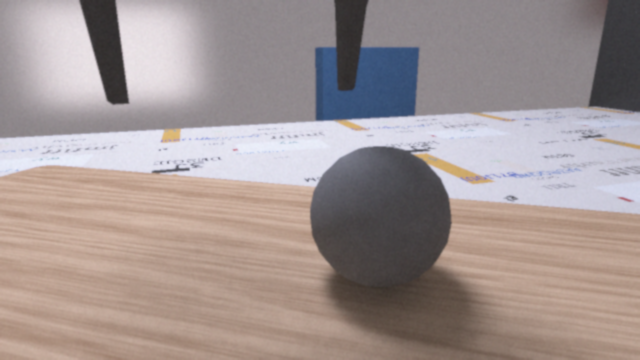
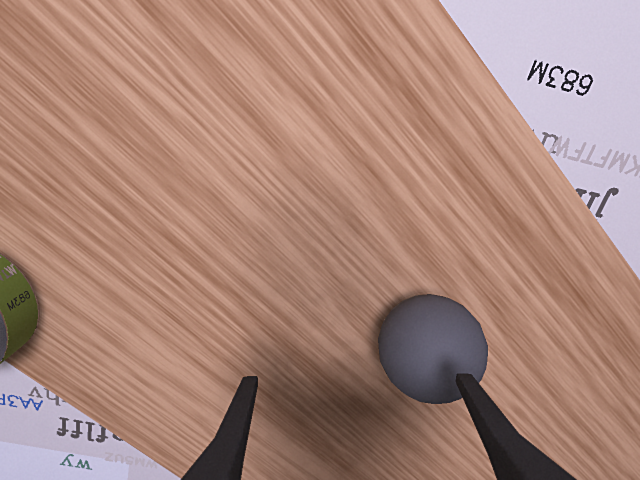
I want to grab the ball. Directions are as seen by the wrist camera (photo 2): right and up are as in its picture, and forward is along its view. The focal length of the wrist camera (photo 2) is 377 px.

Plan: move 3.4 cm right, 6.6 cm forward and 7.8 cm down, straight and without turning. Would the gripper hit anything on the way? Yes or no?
No

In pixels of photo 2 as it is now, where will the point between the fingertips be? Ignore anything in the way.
[401, 466]

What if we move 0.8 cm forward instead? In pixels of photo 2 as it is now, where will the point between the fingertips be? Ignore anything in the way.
[355, 372]

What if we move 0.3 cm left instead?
[350, 378]

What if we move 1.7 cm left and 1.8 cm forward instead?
[318, 365]

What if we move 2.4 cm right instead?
[411, 378]

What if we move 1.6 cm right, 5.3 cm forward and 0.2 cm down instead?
[375, 349]

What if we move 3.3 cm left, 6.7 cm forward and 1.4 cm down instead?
[292, 361]

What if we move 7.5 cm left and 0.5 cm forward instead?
[190, 375]
